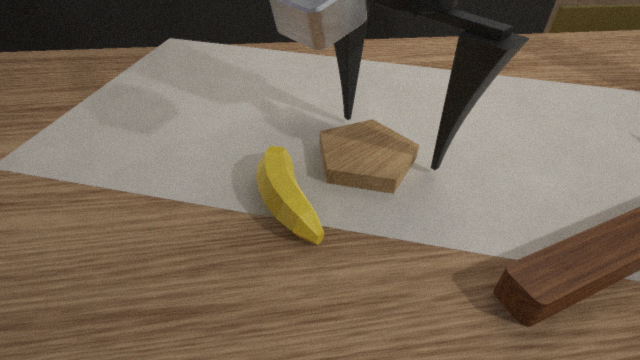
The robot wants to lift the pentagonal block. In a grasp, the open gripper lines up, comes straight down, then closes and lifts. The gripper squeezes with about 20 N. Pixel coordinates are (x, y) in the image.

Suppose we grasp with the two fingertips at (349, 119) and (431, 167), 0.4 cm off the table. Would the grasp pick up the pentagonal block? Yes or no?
Yes
